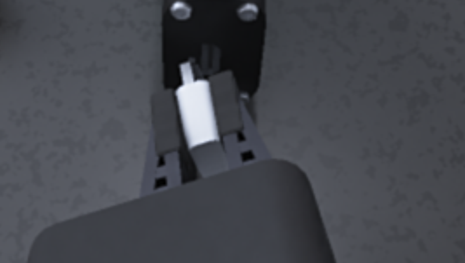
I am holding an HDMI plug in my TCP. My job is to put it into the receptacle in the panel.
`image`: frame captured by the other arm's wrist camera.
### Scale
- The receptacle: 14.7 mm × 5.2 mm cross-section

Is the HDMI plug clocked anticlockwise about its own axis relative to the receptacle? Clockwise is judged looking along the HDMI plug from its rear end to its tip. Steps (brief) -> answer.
Across its tip, its midline runs from (186, 79) to (202, 74)
Matched to the receptacle, that would run from (186, 77) to (202, 75)
So it's rolled about 16° anticlockwise
Answer: Yes

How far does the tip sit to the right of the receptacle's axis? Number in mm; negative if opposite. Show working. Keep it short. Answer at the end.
Tip at (194, 76), receptacle at (210, 60)
Gap along the axis ≈ 5.3 mm
Pushed straight in, it lands at (194, 61)
Its miss has a component of 15.7 px to the left
Scale that way ≈ 3.48 px/mm
Offset = 15.7 / 3.48 = 4.5 mm
Answer: -4.5

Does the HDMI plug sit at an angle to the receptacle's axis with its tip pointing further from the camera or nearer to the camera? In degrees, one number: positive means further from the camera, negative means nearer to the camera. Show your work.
If it were straight, the HDMI plug would be seen about 55° from end-on
It's seen about 51° from end-on
Its rear end leans 55 - 51 = 4° nearer to the camera, so its tip points further from the camera
Answer: 4

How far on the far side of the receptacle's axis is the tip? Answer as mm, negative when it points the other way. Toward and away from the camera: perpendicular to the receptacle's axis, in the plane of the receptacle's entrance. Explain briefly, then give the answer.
Tip at (194, 76), receptacle at (210, 60)
Gap along the axis ≈ 5.3 mm
Pushed straight in, it lands at (194, 61)
Its miss has a component of 1.8 px further from the camera
Scale that way ≈ 2.07 px/mm
Offset = 1.8 / 2.07 = 0.9 mm
Answer: 0.9

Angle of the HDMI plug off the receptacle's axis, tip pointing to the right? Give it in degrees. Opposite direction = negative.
-10

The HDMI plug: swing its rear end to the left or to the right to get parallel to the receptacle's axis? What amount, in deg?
10° left

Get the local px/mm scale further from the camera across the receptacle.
2.1
